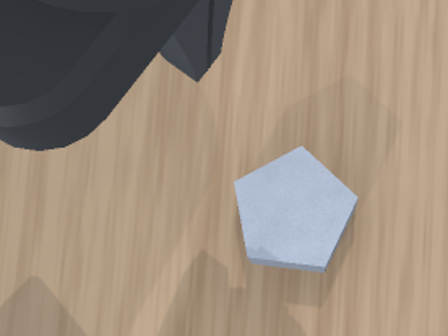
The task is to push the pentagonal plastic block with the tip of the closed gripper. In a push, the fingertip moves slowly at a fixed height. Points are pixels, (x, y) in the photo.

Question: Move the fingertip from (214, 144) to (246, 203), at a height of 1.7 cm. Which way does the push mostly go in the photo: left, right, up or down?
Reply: down

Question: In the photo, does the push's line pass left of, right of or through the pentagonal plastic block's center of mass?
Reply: Left of it

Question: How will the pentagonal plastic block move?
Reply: It slides, and turns counterclockwise by about 20° (seen from above).
